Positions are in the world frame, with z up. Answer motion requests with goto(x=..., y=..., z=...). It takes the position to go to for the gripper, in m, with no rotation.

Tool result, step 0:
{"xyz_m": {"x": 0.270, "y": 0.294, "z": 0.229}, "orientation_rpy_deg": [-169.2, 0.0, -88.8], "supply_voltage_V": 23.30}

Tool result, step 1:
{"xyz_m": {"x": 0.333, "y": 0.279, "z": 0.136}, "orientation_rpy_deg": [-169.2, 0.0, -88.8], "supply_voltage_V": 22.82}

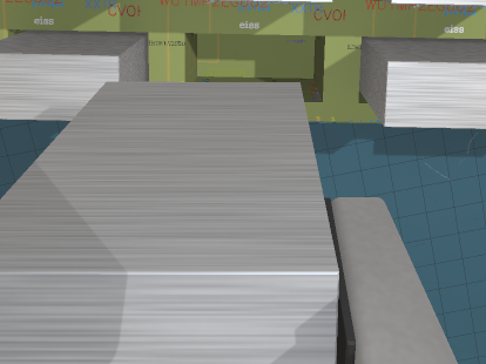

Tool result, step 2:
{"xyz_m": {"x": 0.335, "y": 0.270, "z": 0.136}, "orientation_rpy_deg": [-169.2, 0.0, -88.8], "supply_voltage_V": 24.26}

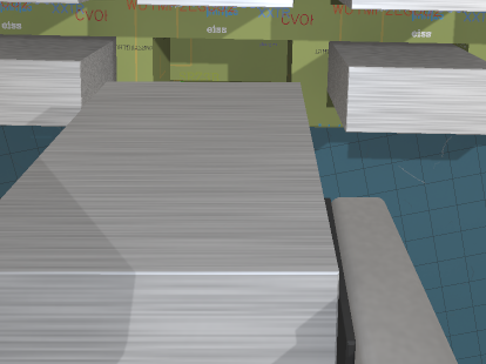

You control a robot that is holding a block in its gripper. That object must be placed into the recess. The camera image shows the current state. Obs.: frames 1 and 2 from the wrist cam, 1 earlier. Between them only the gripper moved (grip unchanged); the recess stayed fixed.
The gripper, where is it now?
{"x": 0.335, "y": 0.270, "z": 0.136}
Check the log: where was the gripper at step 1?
{"x": 0.333, "y": 0.279, "z": 0.136}
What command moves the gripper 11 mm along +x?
goto(x=0.346, y=0.270, z=0.136)
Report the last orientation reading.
[-169.2, 0.0, -88.8]
